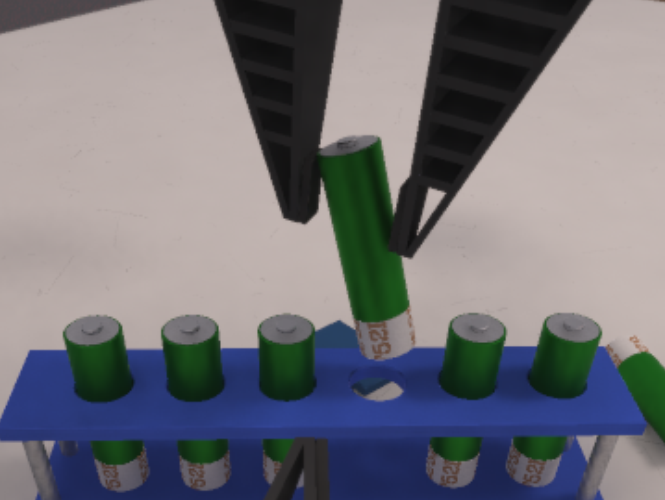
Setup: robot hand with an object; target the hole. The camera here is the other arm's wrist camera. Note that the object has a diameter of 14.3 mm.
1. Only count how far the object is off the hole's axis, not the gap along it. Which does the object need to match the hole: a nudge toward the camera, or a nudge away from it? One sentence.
It needs a nudge toward the camera.

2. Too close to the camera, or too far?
Too far.

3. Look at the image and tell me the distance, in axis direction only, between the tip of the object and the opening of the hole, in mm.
10.5 mm

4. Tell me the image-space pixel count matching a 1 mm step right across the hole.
3.8

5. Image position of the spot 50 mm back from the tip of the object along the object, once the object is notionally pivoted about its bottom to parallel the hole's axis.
[408, 148]

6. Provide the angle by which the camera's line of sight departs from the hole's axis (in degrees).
53 deg

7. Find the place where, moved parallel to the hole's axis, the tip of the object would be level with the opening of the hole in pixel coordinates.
[384, 379]

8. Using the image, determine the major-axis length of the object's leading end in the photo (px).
56 px

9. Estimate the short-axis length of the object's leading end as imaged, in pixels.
26 px

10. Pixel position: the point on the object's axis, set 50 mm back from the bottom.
[348, 145]

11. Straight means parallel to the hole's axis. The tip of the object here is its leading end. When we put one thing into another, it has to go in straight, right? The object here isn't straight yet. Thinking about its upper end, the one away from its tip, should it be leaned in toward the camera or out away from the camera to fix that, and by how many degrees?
In toward the camera, 6 degrees.

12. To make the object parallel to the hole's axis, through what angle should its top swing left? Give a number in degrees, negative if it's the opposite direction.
-15

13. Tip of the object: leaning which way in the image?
Right

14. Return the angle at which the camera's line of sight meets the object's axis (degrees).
63 deg

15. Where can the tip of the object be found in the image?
[388, 346]

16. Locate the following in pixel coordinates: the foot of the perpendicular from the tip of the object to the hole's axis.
[380, 349]

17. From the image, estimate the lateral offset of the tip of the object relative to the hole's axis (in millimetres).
2.3 mm
